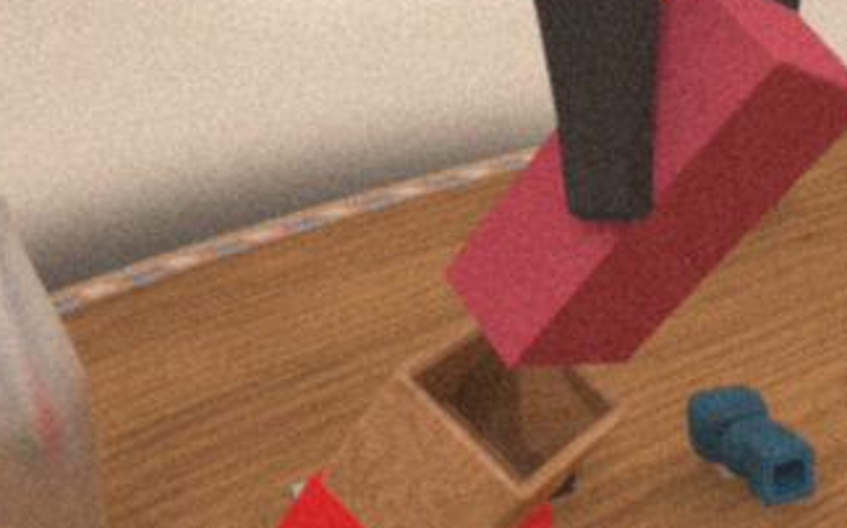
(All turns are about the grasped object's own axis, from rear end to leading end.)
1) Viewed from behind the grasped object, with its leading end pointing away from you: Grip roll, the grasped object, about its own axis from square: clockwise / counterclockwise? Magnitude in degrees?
Clockwise, 8°

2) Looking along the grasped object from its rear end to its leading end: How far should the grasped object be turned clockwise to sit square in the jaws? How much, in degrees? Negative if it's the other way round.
-8

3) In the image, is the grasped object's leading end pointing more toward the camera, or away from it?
Away
